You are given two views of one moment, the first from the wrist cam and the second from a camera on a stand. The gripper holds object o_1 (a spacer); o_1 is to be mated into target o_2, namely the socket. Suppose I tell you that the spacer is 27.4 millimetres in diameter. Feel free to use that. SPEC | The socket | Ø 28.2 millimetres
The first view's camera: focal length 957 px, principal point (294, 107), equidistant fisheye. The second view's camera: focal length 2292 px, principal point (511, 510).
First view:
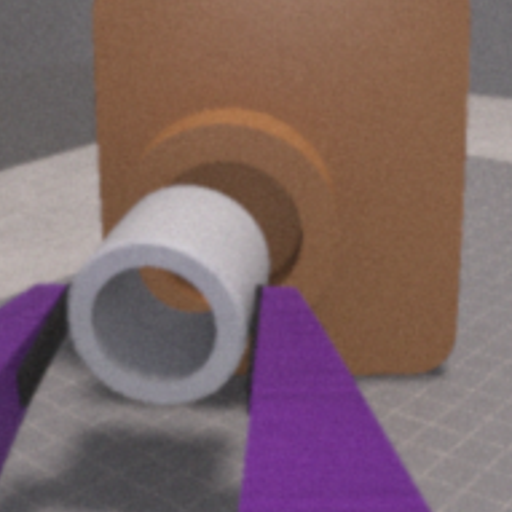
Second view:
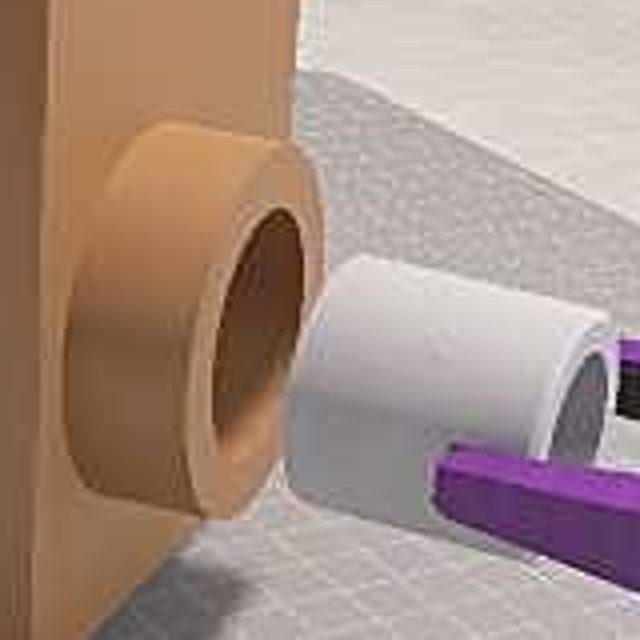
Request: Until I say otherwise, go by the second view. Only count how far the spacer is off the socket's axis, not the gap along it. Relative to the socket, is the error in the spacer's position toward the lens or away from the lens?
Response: Toward the lens

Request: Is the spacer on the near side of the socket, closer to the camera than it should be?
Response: Yes
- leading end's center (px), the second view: (339, 380)
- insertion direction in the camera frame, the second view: [-0.96, -0.21, 0.19]
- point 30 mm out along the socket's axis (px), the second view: (523, 388)
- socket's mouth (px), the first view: (225, 235)

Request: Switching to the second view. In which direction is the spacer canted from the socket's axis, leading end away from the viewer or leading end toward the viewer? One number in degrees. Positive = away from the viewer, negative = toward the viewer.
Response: 5
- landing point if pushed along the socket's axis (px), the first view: (196, 241)
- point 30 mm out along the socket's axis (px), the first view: (212, 298)
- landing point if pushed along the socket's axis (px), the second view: (241, 360)
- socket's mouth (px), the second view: (260, 334)
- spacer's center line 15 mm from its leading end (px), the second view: (468, 413)
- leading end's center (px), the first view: (190, 262)
